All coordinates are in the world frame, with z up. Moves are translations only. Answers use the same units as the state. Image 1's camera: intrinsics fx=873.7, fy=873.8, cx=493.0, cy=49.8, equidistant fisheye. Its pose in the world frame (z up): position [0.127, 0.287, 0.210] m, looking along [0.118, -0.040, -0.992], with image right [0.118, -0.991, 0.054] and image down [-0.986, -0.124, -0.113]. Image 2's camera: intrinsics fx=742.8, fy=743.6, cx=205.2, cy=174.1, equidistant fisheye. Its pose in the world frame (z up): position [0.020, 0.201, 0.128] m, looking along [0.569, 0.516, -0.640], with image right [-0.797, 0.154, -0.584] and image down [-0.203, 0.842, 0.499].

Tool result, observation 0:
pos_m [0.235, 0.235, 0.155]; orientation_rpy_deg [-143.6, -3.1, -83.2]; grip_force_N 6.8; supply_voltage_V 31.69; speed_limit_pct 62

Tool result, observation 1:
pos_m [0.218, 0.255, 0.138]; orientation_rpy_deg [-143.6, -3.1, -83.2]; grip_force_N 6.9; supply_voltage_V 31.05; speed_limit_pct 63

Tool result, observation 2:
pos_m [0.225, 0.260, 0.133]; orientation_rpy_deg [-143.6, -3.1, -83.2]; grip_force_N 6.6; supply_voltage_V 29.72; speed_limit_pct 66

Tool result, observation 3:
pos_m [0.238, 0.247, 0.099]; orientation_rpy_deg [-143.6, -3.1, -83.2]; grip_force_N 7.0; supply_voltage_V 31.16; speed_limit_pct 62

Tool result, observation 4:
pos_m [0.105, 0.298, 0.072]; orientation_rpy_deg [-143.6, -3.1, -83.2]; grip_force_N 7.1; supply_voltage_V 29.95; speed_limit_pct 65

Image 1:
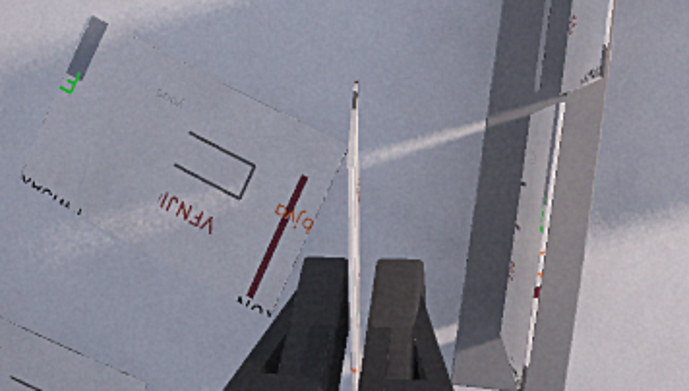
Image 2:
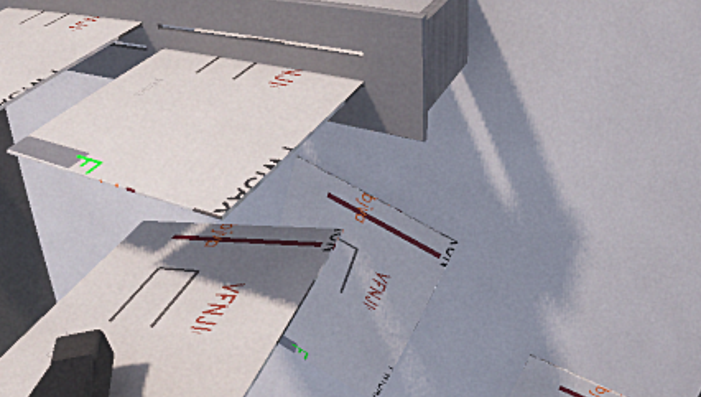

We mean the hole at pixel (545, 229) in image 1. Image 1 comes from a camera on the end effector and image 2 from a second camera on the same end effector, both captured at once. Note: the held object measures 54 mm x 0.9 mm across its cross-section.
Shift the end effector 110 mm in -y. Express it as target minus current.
[0.000, -0.110, 0.000]
